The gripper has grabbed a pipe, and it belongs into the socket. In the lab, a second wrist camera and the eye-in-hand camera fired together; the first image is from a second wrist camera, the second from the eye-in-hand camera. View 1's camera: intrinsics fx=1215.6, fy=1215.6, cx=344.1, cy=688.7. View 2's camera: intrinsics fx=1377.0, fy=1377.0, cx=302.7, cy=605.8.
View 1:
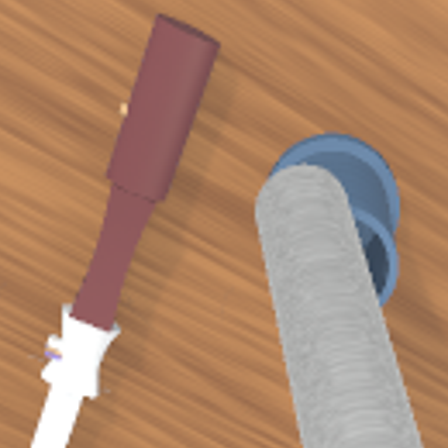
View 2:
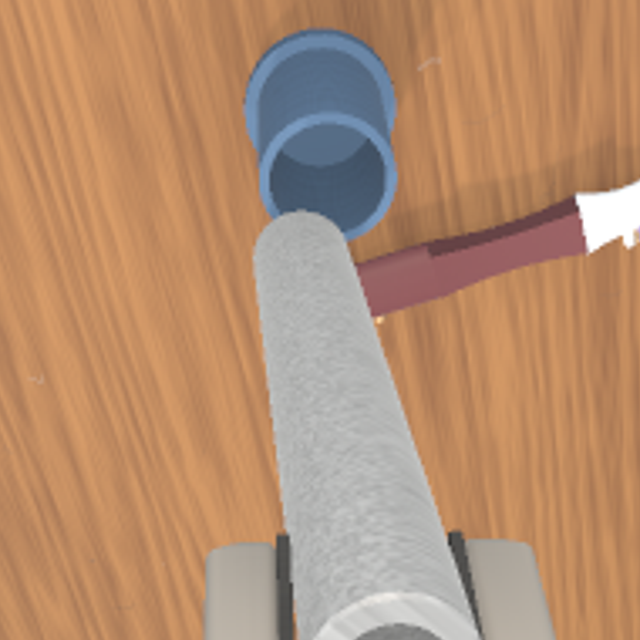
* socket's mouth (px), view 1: (335, 268)
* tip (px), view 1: (301, 209)
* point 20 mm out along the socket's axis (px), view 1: (339, 322)
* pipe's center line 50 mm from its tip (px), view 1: (352, 410)
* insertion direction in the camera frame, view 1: [-0.03, -0.66, 0.75]
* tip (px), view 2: (301, 259)
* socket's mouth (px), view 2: (327, 180)
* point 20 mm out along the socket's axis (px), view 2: (334, 244)
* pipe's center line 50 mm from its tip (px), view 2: (328, 380)
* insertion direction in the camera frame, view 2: [-0.03, -0.66, 0.75]
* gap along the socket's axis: 3 mm
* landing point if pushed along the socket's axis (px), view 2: (300, 250)
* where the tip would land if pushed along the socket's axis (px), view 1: (301, 203)
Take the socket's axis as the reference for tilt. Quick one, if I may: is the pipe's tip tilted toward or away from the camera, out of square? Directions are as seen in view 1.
Toward
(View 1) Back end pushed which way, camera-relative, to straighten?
Toward the camera.
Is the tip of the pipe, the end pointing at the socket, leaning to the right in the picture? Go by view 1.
No
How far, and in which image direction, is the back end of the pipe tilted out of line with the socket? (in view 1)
6° to the right
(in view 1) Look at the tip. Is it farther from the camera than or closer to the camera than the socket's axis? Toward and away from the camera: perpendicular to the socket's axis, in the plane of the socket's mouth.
closer
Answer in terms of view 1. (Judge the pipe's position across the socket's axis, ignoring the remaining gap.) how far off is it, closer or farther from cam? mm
closer, 10 mm
